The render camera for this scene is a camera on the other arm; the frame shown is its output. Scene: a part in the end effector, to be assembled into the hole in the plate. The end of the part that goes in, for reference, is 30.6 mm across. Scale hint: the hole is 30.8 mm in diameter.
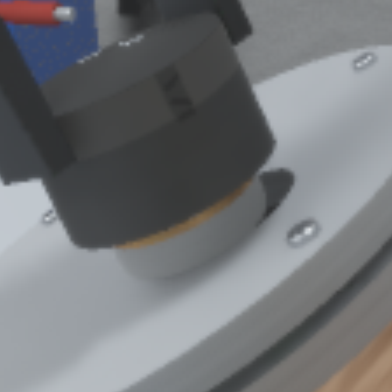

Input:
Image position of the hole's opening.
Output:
[226, 216]
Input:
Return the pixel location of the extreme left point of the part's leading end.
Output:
[126, 272]
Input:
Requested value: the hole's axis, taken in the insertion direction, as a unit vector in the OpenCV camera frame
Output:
[0.51, 0.85, 0.11]
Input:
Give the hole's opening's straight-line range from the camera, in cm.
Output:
27.1 cm
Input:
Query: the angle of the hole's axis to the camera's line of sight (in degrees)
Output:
72.5
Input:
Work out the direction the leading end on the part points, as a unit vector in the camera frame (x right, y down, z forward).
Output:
[0.41, 0.91, 0.12]
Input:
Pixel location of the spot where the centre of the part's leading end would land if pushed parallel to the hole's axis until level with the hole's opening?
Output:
[201, 243]
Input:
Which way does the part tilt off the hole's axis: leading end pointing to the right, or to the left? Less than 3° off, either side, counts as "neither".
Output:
left
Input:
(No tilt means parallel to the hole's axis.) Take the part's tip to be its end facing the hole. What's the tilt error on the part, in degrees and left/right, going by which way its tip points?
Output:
6.7° left
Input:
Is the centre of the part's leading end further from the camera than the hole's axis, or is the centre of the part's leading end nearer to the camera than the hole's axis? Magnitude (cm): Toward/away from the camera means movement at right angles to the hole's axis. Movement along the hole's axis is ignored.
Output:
0.51 cm nearer
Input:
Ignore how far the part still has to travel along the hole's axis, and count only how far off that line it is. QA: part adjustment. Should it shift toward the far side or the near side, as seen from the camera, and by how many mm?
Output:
Far side, 5.1 mm
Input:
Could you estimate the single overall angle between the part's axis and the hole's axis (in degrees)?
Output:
7.0
